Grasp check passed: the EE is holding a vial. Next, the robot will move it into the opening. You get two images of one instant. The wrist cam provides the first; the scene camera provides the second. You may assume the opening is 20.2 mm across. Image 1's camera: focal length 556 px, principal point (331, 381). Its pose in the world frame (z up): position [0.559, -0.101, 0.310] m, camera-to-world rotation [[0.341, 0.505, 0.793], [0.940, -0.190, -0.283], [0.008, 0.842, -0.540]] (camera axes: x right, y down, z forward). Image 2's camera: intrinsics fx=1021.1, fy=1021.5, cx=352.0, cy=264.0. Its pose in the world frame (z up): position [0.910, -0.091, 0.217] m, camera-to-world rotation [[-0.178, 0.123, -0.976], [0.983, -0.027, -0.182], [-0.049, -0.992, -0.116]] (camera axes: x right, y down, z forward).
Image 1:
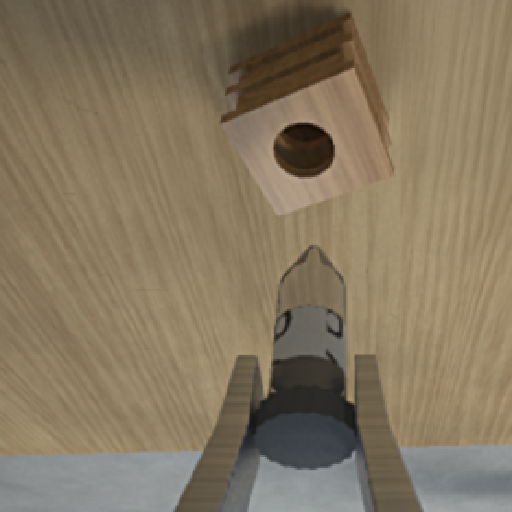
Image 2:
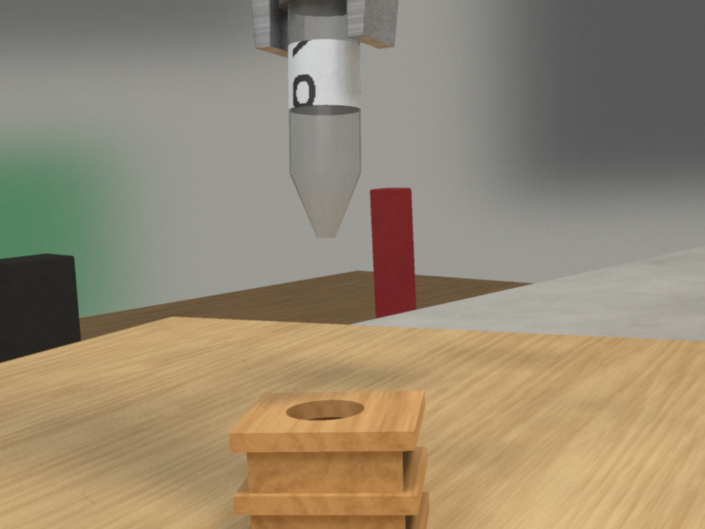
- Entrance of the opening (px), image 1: (304, 151)
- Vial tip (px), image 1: (314, 251)
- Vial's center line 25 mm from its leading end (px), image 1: (311, 313)
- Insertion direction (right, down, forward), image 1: [-0.01, -0.84, 0.54]
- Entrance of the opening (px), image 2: (325, 409)
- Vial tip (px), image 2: (326, 237)
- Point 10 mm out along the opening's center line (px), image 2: (323, 371)
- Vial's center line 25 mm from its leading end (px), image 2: (325, 136)
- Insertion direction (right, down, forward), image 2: [0.05, 0.99, 0.12]
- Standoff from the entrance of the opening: 44.2 mm
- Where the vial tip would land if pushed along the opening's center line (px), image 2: (335, 412)
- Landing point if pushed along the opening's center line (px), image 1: (315, 154)
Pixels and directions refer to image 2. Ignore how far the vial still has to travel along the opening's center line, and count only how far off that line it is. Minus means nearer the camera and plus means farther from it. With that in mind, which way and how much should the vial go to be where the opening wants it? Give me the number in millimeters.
+2.8 mm
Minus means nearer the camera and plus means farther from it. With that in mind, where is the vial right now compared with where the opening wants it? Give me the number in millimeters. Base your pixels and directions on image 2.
-2.8 mm
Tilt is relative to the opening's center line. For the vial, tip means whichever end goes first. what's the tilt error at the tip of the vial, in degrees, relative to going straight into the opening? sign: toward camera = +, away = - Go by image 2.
+6°
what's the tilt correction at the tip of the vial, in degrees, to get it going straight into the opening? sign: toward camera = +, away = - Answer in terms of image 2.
-6°
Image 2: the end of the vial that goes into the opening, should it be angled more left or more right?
right
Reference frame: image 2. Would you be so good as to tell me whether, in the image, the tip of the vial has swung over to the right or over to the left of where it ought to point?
It has swung 2° over to the left.
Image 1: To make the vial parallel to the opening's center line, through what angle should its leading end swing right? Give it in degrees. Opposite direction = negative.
-1
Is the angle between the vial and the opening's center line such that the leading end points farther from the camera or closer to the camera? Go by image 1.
Farther
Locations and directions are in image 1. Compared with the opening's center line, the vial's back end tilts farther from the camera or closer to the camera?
Closer
